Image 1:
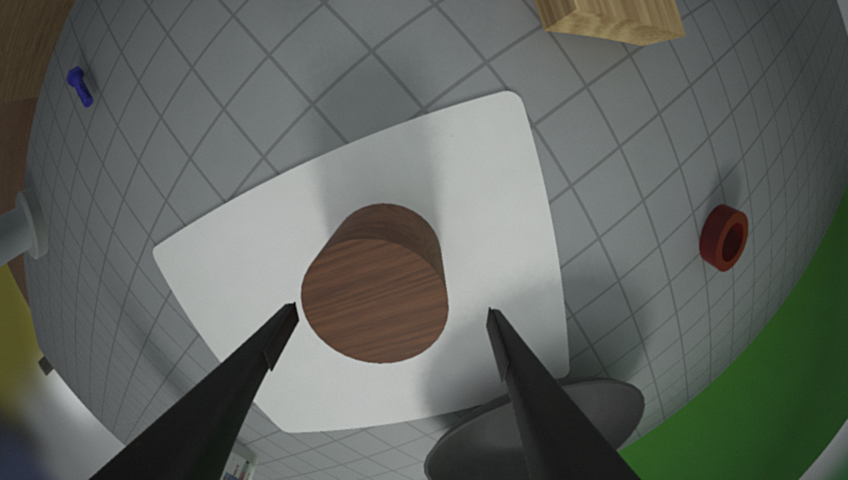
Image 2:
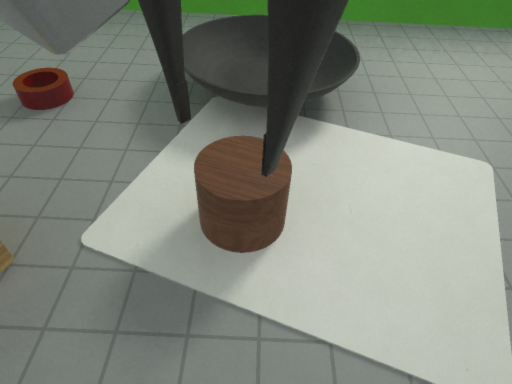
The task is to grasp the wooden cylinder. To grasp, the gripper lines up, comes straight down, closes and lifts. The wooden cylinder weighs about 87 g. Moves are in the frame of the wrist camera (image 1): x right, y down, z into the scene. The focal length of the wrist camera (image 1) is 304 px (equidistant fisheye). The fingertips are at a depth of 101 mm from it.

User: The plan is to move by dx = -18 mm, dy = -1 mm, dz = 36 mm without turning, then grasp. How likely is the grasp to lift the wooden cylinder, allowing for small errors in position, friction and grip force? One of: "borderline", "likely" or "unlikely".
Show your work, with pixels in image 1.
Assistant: Open fingertips: (292, 290) and (431, 295)
Their height above the table: 32 mm
Way in: a finger hits the wooden cylinder at (432, 326).
Answer: unlikely
